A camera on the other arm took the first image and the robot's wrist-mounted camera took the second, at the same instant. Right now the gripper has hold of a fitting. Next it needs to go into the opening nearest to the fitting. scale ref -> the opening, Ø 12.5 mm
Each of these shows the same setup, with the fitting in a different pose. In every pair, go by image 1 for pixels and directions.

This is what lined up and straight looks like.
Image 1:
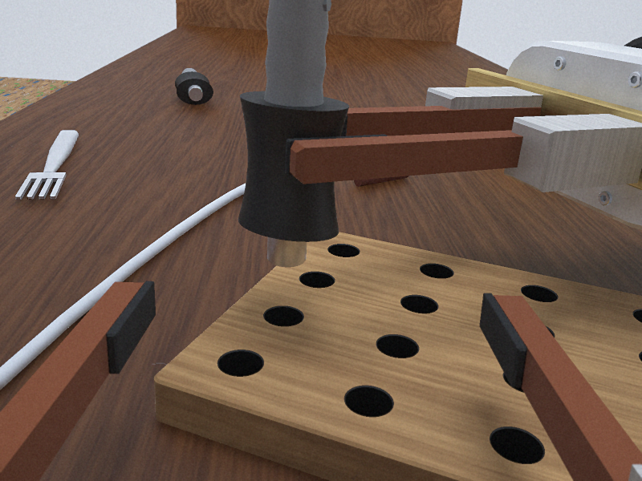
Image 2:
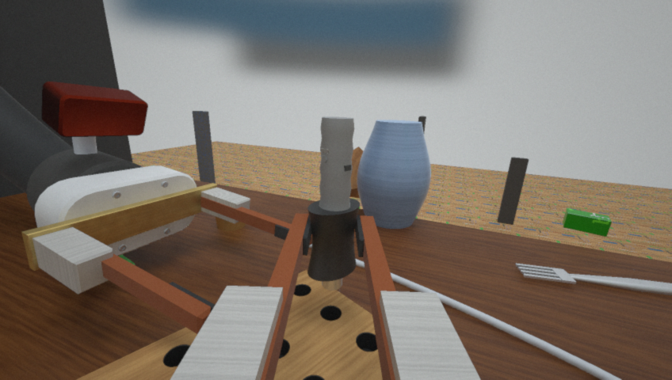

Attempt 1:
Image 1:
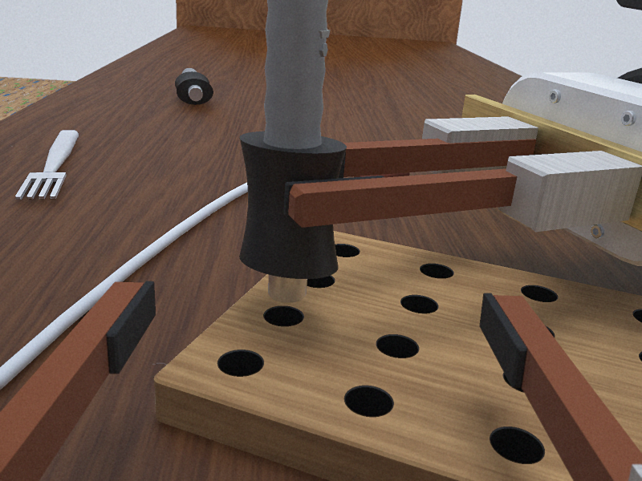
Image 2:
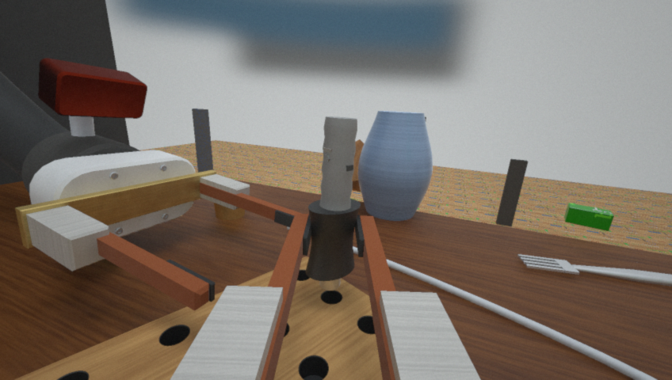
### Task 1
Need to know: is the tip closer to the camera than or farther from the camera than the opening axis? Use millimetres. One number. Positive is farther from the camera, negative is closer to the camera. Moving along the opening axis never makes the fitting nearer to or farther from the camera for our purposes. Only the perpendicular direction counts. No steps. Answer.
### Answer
-1
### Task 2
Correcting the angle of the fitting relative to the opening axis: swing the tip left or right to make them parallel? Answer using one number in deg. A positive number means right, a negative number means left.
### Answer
-1

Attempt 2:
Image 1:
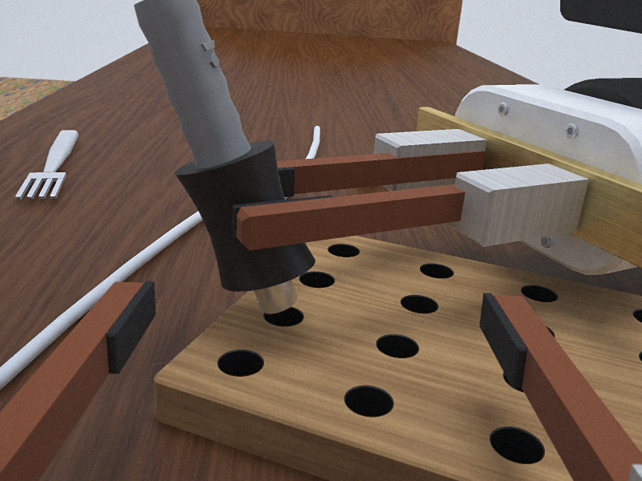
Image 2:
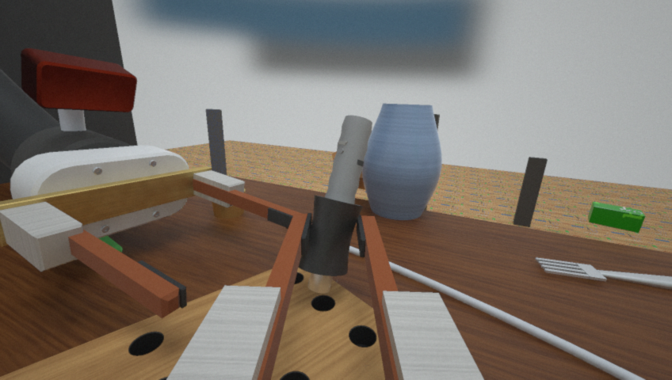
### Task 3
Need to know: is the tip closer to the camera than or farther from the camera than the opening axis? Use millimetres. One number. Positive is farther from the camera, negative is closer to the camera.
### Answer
-4
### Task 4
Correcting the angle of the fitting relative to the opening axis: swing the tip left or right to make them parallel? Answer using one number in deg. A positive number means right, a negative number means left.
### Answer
-21

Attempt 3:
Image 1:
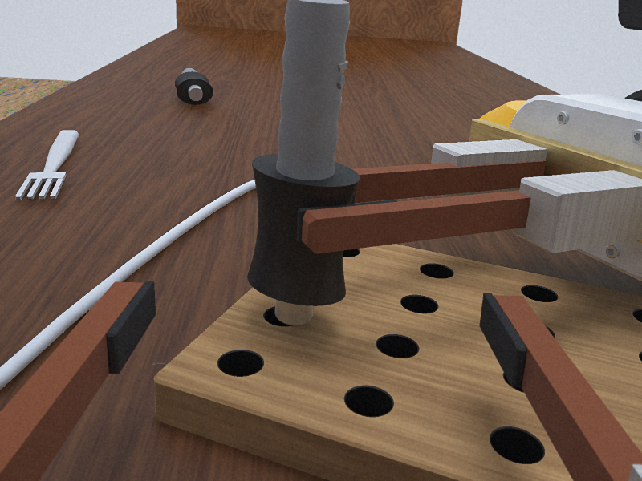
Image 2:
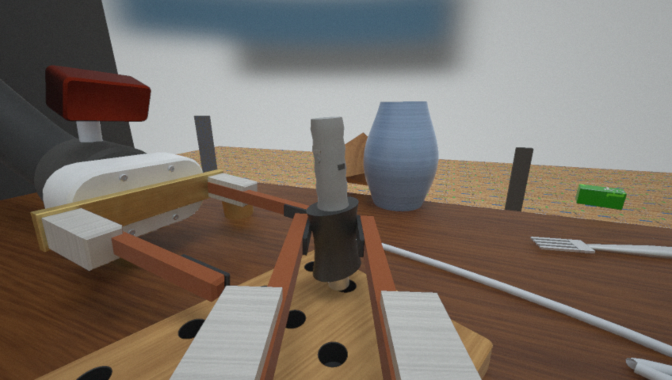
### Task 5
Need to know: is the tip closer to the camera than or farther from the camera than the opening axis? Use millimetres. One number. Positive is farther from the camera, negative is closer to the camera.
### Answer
-3
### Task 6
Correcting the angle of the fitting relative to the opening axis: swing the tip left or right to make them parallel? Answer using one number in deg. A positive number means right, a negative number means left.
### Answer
1

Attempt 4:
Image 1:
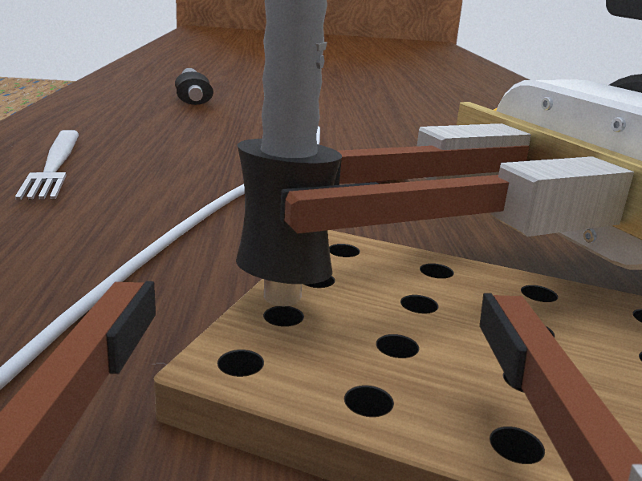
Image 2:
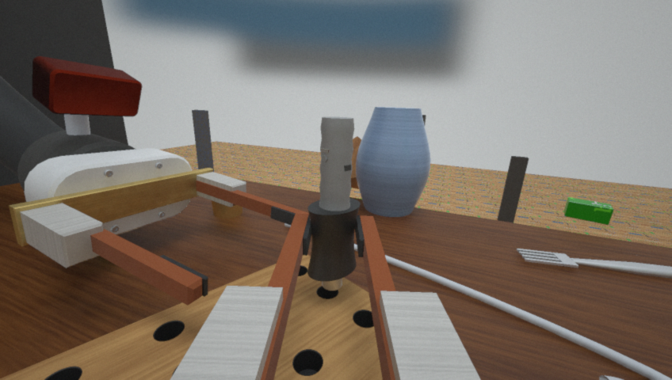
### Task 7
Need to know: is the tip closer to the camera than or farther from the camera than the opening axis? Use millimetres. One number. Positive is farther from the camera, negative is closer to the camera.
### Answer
2
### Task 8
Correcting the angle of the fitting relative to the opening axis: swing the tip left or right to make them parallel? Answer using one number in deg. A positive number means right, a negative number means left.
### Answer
0
